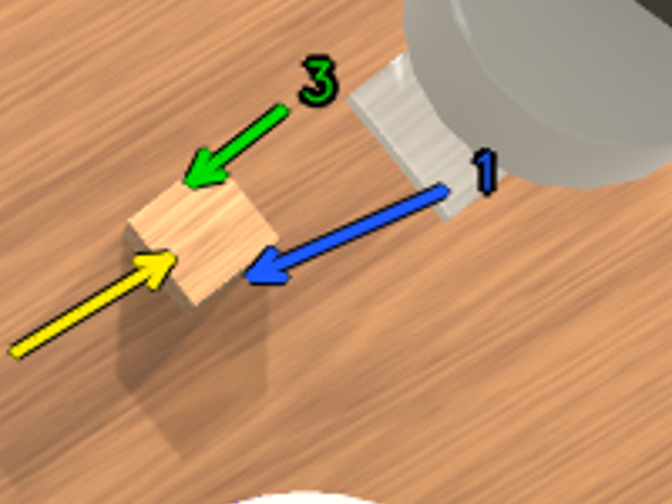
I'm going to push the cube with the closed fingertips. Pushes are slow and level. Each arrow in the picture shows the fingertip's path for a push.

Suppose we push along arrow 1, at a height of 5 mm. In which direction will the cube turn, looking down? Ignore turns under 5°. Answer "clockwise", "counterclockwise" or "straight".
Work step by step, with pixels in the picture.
The push goes from [442, 191] to [253, 275].
In the picture, it goes mostly left.
The center of mass is at [199, 237].
The push's line passes below the center of mass.
Pushing left, below the center of mass, turns it clockwise.
Answer: clockwise
